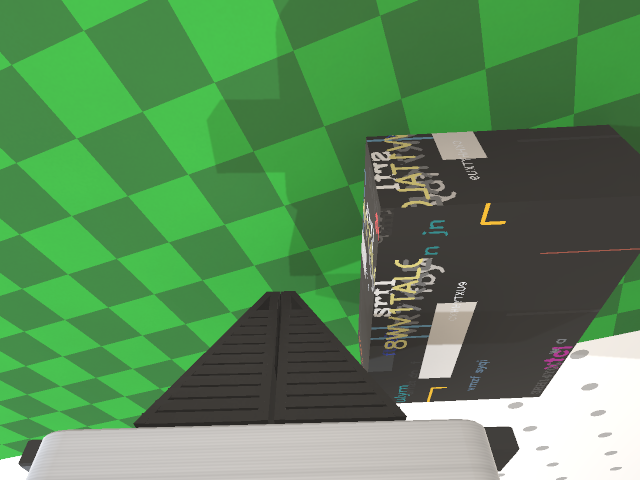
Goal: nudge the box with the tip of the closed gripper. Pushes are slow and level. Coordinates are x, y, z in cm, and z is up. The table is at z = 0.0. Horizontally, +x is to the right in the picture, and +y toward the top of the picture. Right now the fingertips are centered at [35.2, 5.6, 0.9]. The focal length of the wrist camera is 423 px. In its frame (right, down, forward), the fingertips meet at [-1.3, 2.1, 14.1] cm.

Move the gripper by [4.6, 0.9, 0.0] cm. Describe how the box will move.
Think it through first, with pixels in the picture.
The push goes from [281, 302] to [423, 281].
In the picture, it goes mostly right.
The center of mass is at [466, 288]. Projected to the push's height, it's at [462, 274].
The push's line passes through the center of mass.
Pushing right, through the center of mass, slides it with almost no turn.
Answer: It slides along with almost no turn.
